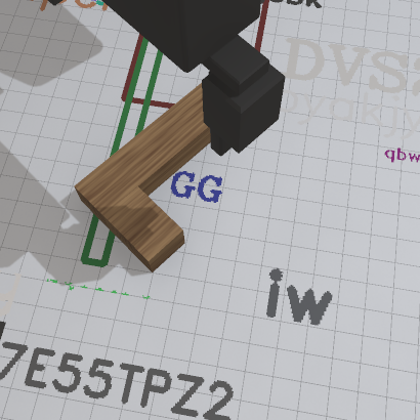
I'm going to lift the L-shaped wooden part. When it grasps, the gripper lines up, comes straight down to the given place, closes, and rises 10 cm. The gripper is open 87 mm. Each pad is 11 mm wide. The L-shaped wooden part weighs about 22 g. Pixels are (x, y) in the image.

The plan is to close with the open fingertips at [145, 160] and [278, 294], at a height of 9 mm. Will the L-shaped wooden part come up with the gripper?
No
